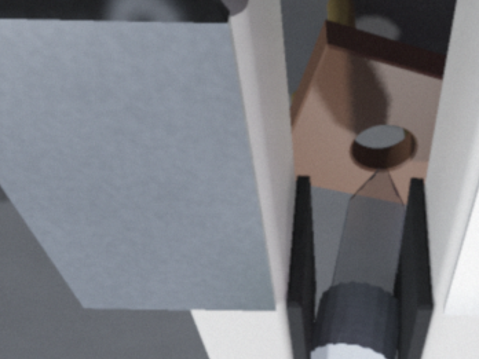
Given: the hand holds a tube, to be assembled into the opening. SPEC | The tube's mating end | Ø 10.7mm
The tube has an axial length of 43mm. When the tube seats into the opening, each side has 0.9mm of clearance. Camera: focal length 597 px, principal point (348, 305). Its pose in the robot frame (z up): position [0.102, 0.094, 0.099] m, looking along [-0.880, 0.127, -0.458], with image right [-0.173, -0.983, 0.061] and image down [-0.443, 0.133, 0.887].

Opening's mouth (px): (383, 149)
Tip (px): (382, 173)
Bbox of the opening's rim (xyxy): [351, 126, 415, 171]
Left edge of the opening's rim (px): (351, 154)
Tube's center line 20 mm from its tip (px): (369, 252)
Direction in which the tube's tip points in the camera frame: [0.15, -0.81, 0.57]
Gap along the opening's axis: 5.2 mm
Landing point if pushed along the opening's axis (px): (380, 152)

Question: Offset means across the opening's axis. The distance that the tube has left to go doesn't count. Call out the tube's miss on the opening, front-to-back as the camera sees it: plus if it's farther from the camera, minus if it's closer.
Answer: +0.7 mm

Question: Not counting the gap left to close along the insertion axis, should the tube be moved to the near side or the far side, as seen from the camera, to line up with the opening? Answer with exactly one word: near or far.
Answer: near

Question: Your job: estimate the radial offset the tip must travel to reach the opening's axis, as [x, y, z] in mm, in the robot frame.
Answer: [0.6, -0.8, 0.0]

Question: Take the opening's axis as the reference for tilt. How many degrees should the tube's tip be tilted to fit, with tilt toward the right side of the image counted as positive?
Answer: -11°

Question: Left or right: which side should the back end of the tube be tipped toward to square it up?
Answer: Right

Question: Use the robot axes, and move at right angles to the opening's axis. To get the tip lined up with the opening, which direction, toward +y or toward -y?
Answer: -y

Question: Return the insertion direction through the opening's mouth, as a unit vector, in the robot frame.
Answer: [0.00, 0.00, -1.00]

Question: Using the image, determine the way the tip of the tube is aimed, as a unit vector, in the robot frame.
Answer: [-0.17, -0.18, -0.97]

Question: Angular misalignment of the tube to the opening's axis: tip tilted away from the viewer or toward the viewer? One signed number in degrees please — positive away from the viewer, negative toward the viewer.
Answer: 9

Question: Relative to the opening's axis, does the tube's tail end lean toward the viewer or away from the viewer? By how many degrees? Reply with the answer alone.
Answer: 9° toward
